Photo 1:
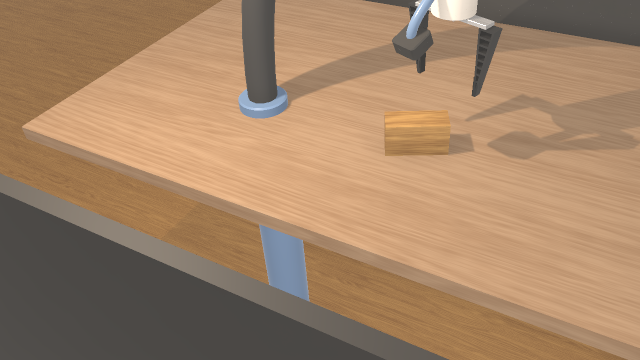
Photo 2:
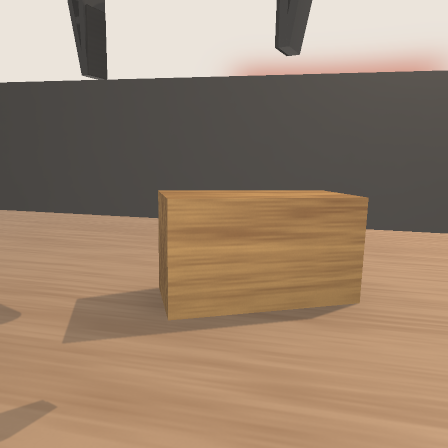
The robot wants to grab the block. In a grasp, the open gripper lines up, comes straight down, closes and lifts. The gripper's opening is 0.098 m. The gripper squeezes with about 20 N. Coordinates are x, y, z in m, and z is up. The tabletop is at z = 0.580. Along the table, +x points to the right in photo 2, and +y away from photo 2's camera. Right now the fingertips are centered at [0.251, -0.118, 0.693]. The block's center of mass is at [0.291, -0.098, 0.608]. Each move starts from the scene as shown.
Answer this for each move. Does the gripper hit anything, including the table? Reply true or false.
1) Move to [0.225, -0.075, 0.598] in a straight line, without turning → true
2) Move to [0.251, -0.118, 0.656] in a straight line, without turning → false
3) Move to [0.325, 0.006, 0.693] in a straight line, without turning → false
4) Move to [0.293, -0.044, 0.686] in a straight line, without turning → false
